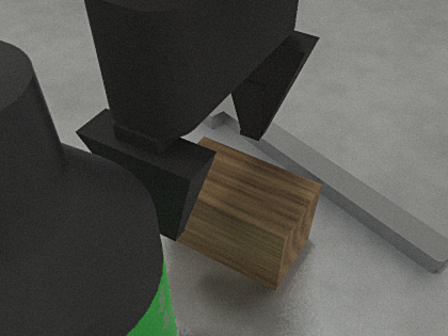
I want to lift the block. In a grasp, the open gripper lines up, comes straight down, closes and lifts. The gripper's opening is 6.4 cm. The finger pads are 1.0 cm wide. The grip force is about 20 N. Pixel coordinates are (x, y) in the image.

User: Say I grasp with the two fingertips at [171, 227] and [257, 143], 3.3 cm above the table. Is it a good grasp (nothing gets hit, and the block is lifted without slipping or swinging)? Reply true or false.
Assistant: true
